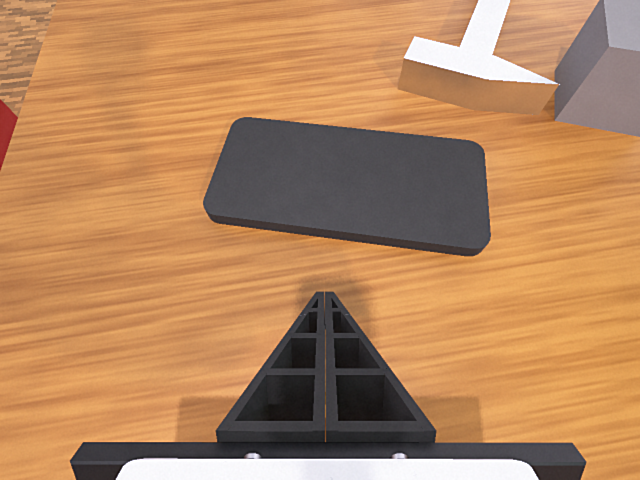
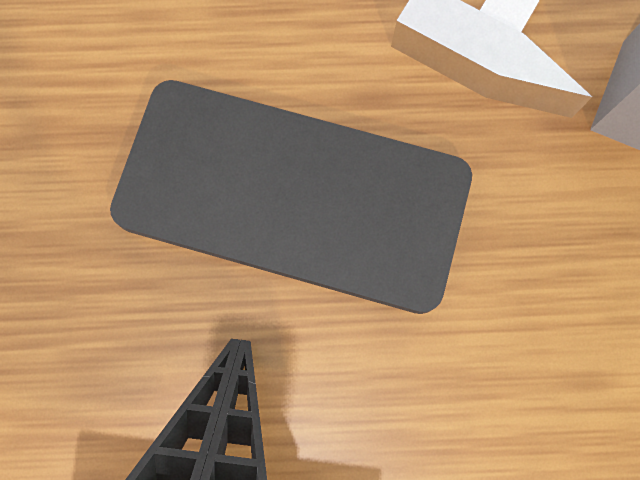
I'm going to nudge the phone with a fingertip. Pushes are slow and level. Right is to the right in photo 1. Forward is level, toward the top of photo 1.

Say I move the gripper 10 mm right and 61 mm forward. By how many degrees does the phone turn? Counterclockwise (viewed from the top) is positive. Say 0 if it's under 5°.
0

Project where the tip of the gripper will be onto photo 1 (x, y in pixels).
(341, 196)

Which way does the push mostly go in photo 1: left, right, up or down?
up

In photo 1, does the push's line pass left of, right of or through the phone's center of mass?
Through it

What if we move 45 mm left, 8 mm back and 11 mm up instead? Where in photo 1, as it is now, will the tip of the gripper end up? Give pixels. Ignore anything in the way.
(227, 306)

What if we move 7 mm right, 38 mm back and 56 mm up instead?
(347, 354)

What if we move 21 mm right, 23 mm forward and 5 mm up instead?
(366, 250)
